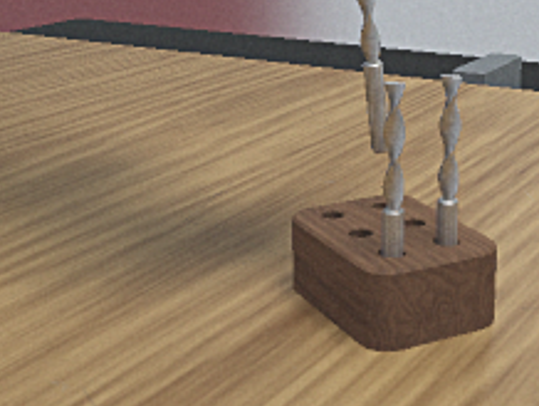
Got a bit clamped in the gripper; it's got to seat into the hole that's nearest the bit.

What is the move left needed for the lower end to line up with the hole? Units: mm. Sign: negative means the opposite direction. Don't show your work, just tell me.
-0.6
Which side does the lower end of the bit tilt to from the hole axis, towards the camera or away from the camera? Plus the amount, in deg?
Away, 4°
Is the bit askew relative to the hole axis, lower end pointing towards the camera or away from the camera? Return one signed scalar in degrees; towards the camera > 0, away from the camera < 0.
-4
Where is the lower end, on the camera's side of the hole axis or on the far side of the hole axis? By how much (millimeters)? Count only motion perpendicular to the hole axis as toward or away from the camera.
Hard to tell from this view: somewhere between 1.0 mm to the far side and 12.0 mm to the far side. A closer look or another angle would help.
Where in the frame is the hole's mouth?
(382, 204)
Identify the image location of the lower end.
(381, 150)
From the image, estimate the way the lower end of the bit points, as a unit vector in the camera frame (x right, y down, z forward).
[0.11, 0.93, 0.34]
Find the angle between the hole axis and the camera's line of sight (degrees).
71°
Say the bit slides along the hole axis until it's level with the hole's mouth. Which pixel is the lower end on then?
(381, 202)
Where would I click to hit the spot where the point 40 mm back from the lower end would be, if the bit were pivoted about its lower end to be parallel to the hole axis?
(382, 33)
